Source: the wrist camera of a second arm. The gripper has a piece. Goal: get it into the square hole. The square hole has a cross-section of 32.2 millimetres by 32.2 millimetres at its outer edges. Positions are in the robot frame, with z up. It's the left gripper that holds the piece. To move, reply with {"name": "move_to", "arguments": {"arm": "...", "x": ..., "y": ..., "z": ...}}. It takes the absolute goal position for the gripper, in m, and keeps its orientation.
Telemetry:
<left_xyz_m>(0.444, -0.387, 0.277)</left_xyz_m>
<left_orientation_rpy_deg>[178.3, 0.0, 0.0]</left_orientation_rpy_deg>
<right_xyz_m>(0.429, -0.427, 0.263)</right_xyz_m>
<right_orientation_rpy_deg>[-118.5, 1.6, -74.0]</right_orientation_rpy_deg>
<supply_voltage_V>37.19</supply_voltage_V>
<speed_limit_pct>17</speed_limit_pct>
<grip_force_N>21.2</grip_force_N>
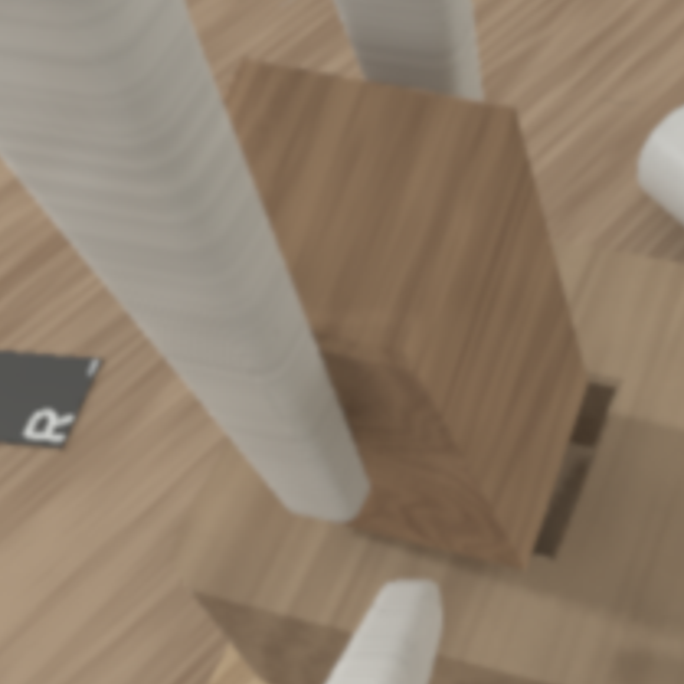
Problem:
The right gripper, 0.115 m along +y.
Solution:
{"name": "move_to", "arguments": {"arm": "right", "x": 0.429, "y": -0.312, "z": 0.263}}
